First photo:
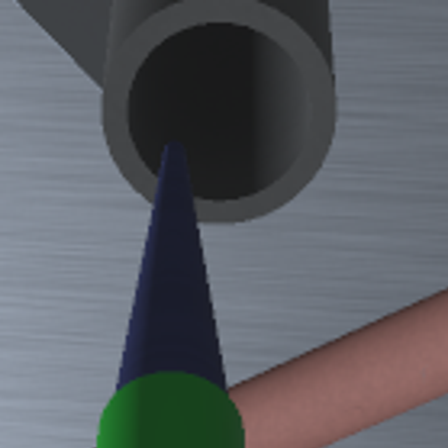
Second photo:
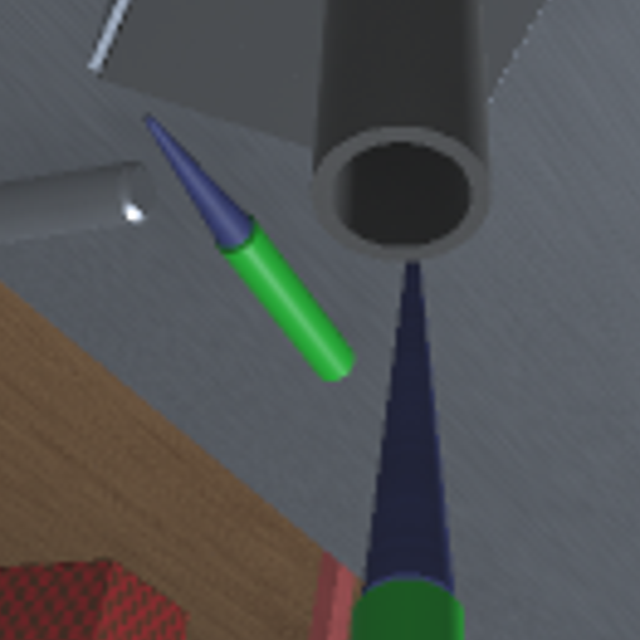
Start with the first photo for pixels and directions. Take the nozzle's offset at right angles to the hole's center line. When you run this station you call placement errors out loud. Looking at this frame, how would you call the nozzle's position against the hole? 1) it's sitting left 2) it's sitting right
1
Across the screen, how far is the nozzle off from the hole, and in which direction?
2.9 mm to the left
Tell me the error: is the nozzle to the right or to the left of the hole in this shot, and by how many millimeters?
To the left, 2.9 millimeters
